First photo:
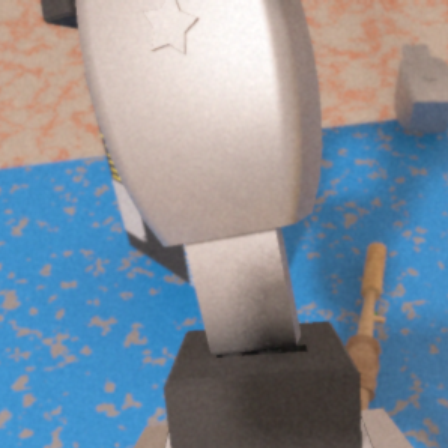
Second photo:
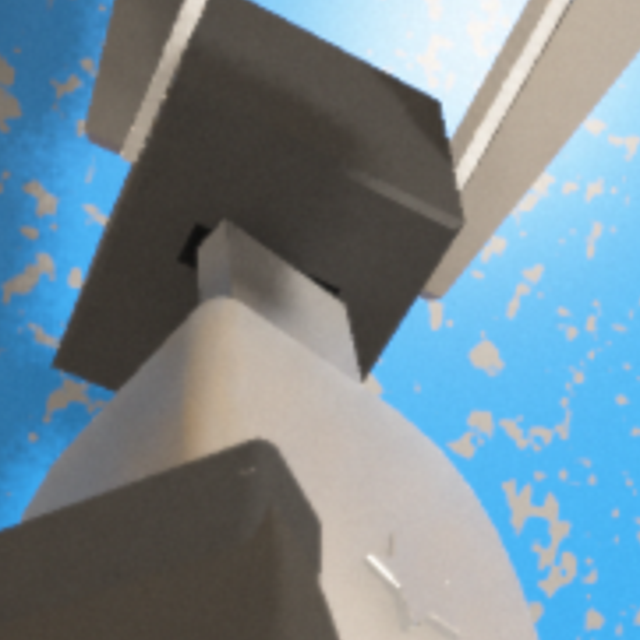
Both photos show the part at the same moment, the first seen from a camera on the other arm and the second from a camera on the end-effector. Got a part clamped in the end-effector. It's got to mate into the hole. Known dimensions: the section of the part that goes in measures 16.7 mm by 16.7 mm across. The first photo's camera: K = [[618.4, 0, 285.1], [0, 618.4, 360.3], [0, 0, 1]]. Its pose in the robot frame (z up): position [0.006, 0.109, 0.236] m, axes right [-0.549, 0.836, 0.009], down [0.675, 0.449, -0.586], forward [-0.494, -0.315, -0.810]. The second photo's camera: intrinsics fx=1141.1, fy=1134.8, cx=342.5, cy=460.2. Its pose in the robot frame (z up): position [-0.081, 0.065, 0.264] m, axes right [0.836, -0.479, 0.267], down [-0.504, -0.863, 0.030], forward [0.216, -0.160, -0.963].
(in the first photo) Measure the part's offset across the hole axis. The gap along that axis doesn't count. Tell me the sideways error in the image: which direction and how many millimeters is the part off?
Right, 1 mm
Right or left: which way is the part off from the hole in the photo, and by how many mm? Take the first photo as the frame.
Right, 1 mm
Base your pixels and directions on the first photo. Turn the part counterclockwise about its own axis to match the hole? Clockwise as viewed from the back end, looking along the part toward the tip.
Yes
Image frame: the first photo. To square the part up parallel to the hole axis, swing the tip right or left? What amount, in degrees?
Left, 7°
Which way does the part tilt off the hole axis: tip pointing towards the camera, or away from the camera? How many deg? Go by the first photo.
0°
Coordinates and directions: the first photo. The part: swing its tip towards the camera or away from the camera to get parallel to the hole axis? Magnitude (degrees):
0°
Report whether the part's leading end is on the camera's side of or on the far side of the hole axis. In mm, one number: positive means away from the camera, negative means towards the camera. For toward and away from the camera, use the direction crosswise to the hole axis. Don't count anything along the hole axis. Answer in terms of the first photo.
-2
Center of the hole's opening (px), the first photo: (261, 343)
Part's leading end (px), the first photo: (264, 337)
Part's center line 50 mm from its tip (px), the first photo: (207, 64)
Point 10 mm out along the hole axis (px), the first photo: (257, 293)
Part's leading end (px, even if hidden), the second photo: (236, 311)
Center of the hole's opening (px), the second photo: (236, 318)
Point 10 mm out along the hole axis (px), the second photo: (229, 365)
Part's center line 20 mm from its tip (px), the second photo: (245, 422)
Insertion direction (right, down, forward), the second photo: [0.00, -0.60, 0.80]
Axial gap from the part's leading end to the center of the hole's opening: 1 mm
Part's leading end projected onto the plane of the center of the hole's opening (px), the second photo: (237, 305)
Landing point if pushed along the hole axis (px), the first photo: (264, 344)
